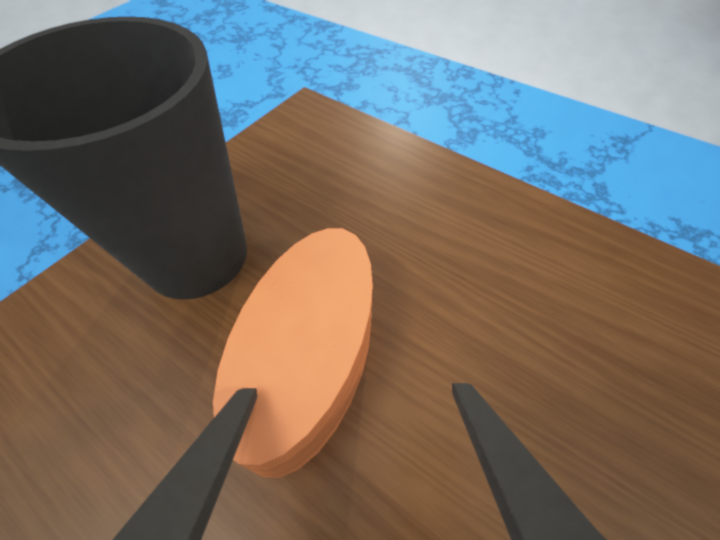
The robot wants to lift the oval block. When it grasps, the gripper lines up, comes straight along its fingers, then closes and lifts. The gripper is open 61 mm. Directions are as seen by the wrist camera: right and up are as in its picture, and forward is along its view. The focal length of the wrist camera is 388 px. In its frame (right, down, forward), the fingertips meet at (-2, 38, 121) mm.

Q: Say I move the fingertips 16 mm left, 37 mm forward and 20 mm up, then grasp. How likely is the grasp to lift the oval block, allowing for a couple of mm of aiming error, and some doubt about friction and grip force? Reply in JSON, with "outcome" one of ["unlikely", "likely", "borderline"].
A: {"outcome": "likely"}

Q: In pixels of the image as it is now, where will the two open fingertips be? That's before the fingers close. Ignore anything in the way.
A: (240, 315) and (390, 312)

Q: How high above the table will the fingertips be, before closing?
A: 16 mm
